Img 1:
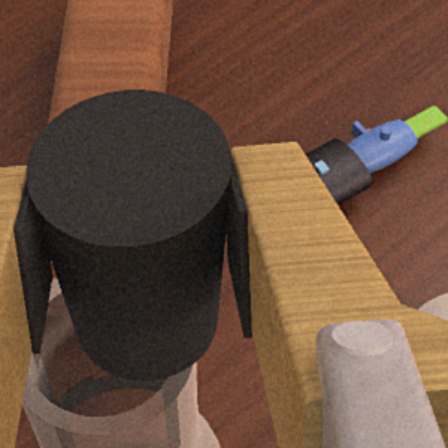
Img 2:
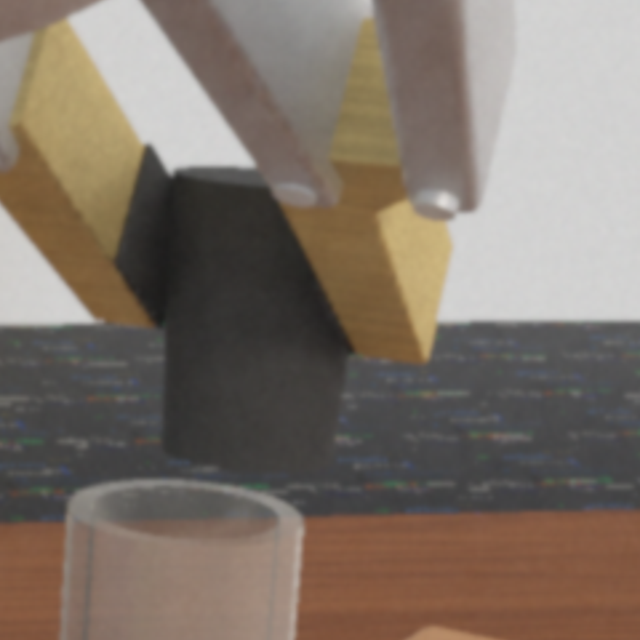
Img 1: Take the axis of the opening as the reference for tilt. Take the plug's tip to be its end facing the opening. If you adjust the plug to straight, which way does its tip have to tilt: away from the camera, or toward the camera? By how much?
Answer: Away from the camera, 3 degrees

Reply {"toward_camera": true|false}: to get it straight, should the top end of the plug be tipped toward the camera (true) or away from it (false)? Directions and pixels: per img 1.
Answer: {"toward_camera": true}

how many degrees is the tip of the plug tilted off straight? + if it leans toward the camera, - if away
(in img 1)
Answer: +3°

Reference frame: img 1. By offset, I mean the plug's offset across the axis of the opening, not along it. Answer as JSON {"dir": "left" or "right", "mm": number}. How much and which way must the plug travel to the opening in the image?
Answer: {"dir": "left", "mm": 8}

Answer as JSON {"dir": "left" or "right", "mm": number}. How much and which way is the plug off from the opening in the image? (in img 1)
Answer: {"dir": "right", "mm": 8}

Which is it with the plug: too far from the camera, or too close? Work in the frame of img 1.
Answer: Too close to the camera, 1 mm.
